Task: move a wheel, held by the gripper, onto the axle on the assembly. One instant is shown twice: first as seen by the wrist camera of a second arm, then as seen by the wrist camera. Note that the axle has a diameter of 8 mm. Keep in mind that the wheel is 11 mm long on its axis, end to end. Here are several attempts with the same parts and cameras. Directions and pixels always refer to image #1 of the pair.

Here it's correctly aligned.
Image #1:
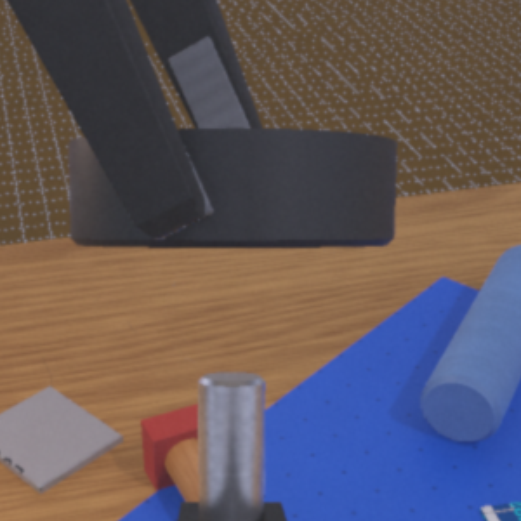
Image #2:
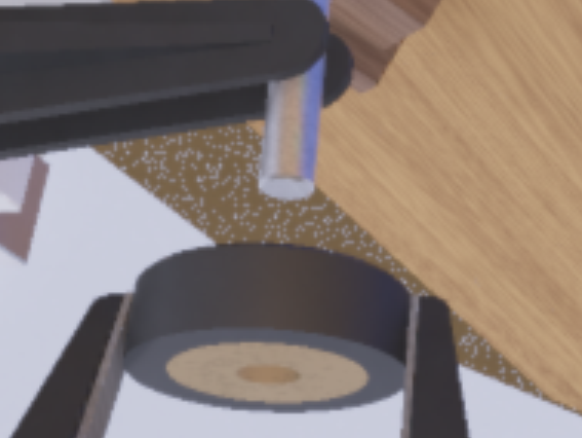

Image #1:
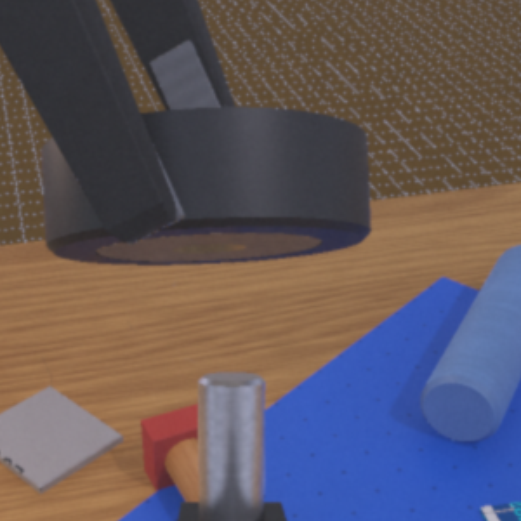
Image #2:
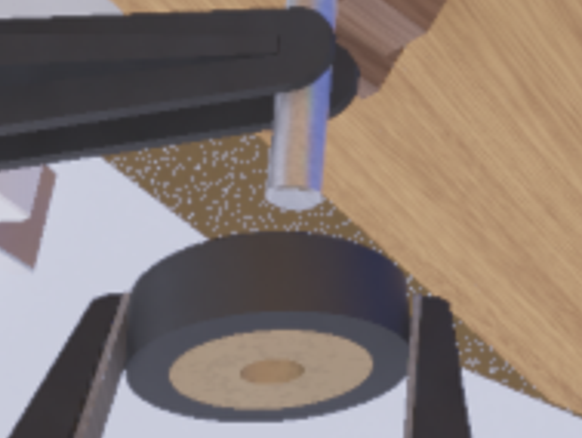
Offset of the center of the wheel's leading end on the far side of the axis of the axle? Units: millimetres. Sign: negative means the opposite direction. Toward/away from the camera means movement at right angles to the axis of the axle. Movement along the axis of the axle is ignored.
-0.8
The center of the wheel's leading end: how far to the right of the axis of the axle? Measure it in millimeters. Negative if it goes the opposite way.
-2.6
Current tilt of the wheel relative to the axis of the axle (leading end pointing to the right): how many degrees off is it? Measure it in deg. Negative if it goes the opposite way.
3
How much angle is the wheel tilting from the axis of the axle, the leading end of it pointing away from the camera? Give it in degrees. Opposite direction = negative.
-8
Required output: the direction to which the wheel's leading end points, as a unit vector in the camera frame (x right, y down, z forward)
[0.05, 1.00, 0.02]

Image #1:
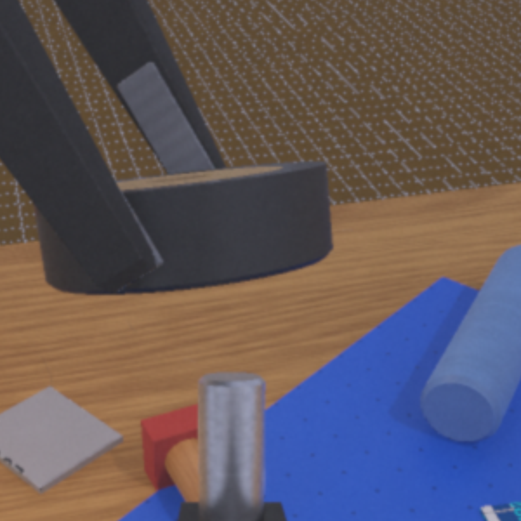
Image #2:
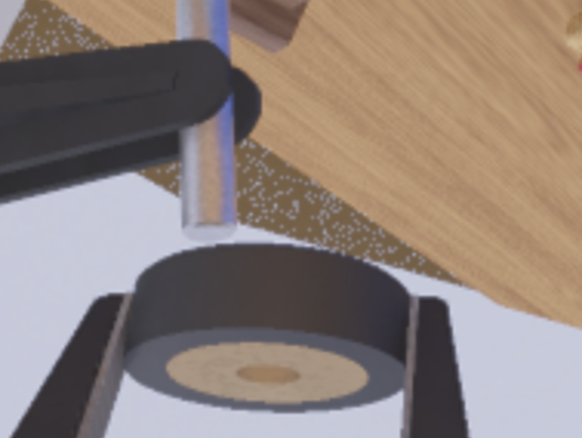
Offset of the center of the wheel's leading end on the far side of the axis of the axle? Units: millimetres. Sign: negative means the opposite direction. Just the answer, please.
12.0
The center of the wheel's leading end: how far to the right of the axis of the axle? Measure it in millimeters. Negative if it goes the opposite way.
-5.1
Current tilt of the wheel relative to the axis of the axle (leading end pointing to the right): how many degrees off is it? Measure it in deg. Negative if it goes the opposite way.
6
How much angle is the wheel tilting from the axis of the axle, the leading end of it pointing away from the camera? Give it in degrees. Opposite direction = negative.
6
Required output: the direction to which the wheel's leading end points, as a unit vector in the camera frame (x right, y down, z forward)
[0.11, 0.96, 0.26]

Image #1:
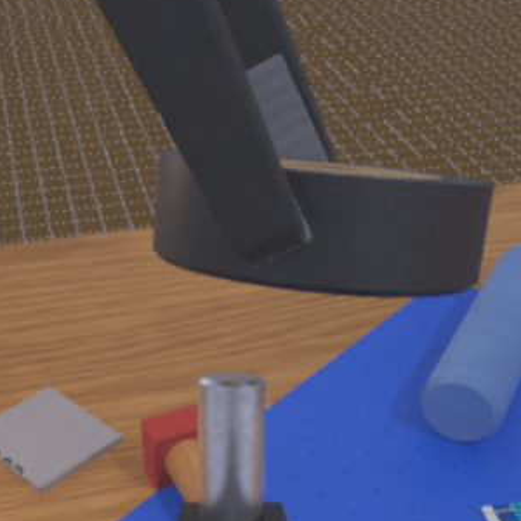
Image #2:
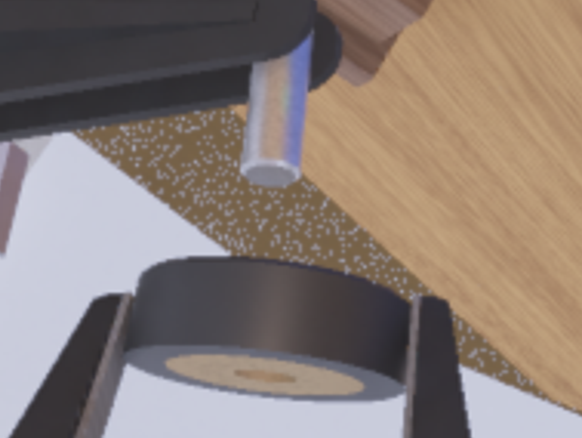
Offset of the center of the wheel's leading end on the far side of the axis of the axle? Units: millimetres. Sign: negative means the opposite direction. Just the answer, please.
-0.9
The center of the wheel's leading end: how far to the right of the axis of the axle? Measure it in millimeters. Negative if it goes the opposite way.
9.3
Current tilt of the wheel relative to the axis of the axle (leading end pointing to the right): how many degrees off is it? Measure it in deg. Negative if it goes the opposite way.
-5
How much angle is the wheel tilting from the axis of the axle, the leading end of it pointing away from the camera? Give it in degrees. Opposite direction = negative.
6
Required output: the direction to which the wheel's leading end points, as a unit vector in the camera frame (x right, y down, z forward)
[-0.09, 0.96, 0.27]

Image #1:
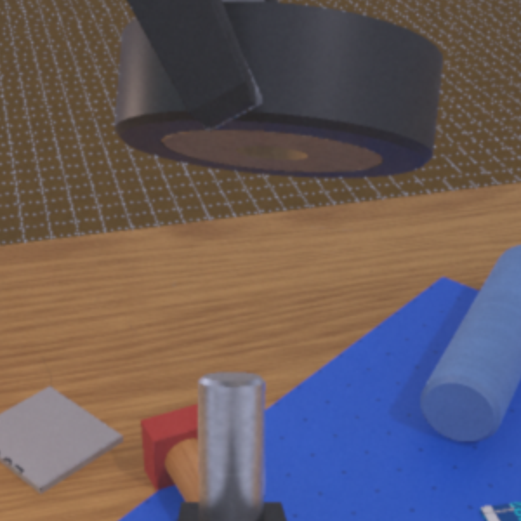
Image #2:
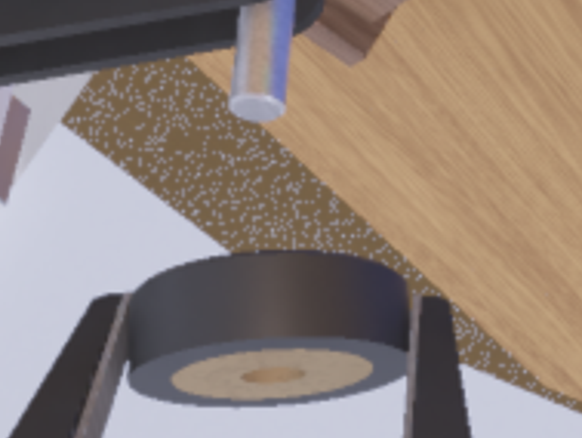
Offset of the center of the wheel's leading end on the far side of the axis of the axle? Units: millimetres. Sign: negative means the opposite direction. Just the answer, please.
3.1
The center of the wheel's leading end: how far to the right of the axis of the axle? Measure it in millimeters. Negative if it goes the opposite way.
4.5
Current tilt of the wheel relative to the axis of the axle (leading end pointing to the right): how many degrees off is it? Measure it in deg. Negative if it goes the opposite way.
-5
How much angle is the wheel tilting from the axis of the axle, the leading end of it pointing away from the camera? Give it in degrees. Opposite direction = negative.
-5
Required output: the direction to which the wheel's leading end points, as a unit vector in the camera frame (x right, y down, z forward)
[-0.09, 0.99, 0.08]
